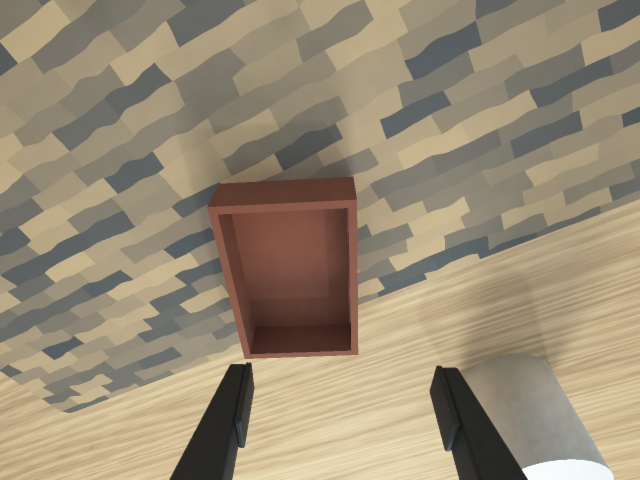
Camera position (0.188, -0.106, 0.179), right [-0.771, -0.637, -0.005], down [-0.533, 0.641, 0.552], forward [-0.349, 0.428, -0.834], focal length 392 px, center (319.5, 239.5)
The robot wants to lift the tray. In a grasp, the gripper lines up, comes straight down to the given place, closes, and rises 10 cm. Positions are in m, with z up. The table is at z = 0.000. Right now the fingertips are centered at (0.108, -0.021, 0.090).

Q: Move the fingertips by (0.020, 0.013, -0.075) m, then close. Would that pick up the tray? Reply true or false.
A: false
